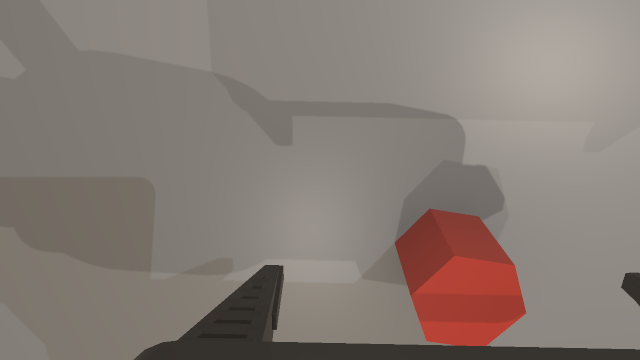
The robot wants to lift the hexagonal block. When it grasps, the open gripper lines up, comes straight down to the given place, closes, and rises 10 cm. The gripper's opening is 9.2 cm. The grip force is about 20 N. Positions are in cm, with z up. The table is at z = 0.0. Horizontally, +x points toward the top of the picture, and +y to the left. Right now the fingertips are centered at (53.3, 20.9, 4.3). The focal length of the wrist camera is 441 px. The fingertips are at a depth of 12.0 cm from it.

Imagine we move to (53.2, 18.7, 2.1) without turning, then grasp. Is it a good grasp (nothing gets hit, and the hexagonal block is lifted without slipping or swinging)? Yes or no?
No
